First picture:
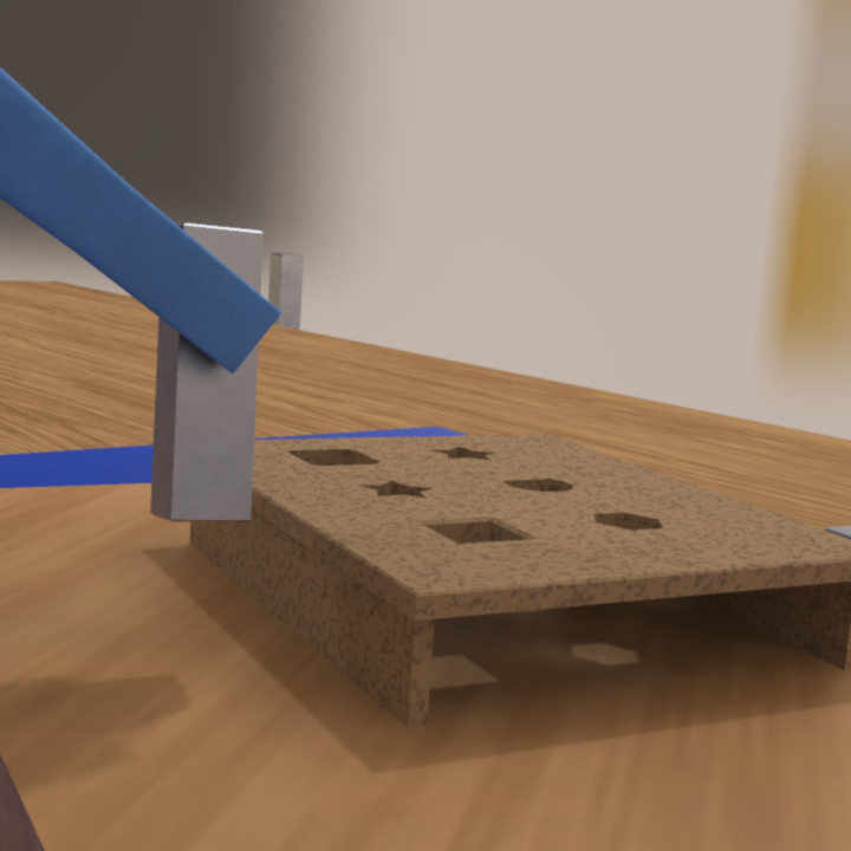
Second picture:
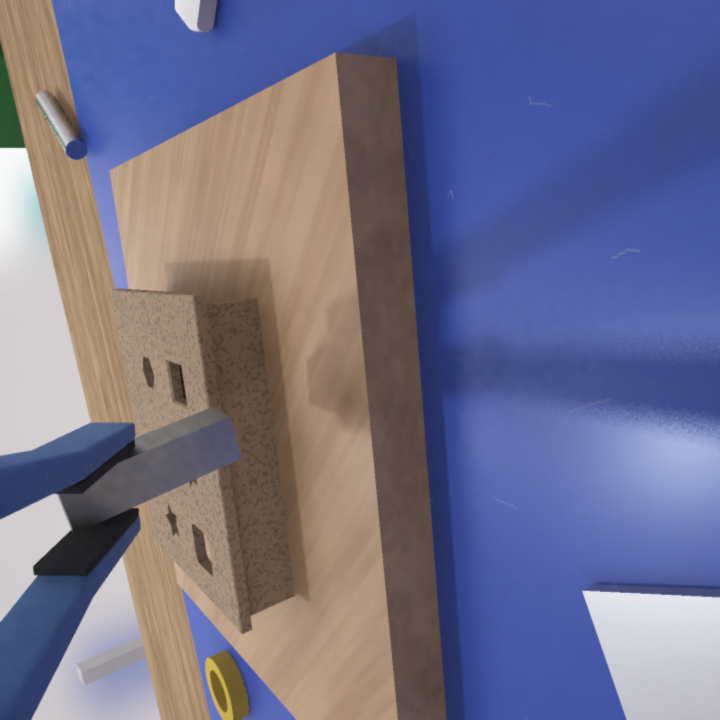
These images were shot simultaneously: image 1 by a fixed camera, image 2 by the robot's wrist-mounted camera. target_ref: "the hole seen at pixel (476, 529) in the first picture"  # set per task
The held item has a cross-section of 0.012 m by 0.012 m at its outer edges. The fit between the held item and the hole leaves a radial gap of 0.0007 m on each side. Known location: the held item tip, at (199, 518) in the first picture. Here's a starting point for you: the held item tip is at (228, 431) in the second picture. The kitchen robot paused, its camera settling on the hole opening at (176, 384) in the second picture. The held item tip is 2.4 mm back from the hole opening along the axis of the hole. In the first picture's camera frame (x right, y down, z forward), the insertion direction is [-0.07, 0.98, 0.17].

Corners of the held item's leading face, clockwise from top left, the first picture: (150, 515), (226, 515), (250, 522), (171, 521)
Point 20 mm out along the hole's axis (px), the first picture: (486, 407)
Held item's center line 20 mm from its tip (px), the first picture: (205, 385)
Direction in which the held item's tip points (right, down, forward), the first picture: [-0.04, 1.00, 0.00]
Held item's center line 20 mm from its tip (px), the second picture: (155, 462)
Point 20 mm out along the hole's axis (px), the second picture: (113, 397)
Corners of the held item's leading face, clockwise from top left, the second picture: (214, 406), (230, 416), (243, 457), (226, 445)
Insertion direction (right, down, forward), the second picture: [0.81, -0.19, 0.55]
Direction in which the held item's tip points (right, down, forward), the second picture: [0.82, -0.34, 0.47]
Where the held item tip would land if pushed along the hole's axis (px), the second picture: (236, 429)
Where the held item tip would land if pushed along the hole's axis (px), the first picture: (199, 534)
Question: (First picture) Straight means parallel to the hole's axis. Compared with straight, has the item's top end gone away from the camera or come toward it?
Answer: Away
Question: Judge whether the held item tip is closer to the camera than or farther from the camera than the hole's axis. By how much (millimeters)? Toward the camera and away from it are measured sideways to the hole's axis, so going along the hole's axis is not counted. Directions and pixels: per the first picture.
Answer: 13.2 mm closer
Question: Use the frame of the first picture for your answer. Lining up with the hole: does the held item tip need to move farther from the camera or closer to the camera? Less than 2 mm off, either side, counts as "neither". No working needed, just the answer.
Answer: Farther
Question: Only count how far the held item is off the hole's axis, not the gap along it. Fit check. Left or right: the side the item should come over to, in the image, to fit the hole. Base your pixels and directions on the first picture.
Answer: Right
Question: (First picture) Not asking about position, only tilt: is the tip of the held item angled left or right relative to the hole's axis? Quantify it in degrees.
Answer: 1 deg right
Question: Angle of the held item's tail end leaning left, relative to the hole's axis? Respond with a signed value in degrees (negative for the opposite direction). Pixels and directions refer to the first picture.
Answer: 1
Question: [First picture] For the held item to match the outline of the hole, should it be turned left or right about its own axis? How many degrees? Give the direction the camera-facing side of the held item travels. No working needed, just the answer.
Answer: 2 deg right
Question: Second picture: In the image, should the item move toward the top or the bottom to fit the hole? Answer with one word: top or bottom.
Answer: top
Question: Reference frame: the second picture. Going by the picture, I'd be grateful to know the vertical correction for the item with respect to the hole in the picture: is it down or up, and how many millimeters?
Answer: Up, 16.9 mm
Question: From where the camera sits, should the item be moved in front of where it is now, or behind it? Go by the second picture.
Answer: behind
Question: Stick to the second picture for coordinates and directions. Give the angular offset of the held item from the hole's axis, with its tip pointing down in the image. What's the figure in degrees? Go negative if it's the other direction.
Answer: -8
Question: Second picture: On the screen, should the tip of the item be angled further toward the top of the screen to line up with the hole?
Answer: No
